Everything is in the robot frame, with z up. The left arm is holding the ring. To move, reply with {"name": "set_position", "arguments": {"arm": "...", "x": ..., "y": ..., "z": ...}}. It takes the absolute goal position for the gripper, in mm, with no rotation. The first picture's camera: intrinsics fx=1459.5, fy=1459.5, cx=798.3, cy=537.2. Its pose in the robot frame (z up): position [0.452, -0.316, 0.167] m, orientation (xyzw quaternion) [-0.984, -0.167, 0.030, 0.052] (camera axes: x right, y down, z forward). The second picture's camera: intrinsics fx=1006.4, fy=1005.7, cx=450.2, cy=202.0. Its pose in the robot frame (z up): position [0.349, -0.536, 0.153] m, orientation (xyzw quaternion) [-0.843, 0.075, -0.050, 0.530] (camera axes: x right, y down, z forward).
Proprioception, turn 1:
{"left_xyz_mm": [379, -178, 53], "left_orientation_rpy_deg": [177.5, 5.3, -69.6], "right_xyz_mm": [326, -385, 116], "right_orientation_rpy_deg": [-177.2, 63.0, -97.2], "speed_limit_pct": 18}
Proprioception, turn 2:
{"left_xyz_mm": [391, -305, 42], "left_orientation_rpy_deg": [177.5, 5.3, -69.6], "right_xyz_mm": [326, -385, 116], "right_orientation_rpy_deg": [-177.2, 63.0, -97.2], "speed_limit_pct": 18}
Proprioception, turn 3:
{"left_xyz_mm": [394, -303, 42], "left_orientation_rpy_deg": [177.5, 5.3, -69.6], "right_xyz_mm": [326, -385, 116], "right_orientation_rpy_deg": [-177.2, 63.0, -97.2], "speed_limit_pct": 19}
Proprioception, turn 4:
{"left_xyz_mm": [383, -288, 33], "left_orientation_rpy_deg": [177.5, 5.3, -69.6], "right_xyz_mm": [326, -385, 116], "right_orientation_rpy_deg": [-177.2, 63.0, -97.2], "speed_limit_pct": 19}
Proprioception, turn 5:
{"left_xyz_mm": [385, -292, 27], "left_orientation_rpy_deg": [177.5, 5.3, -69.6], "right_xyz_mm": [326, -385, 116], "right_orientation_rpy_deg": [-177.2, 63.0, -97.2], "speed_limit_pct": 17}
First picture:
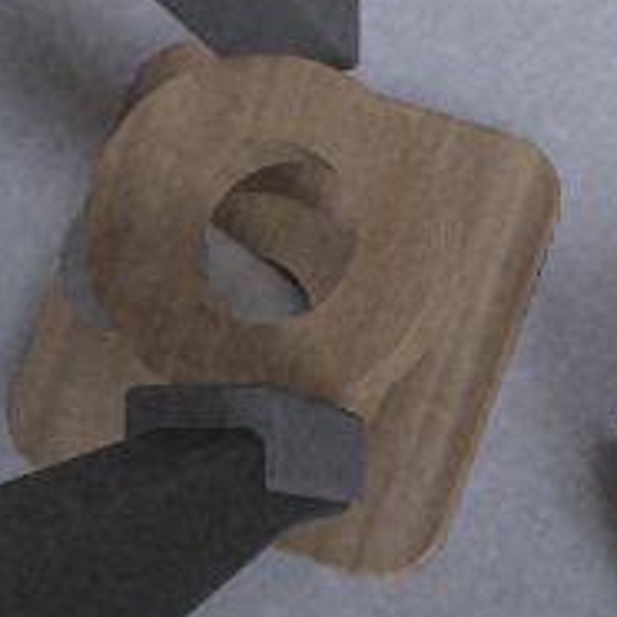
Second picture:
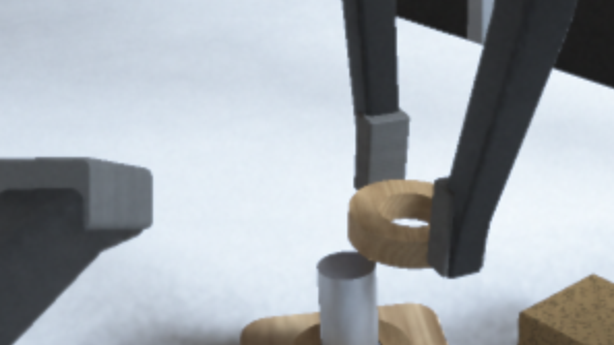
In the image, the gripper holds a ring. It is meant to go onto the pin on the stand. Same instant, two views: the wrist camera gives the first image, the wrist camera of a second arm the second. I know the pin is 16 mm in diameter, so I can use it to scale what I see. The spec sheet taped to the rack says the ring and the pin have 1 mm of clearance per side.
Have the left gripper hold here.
{"name": "set_position", "arguments": {"arm": "left", "x": 385, "y": -292, "z": 27}}
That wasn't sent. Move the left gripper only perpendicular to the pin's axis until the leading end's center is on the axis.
{"name": "set_position", "arguments": {"arm": "left", "x": 367, "y": -298, "z": 27}}
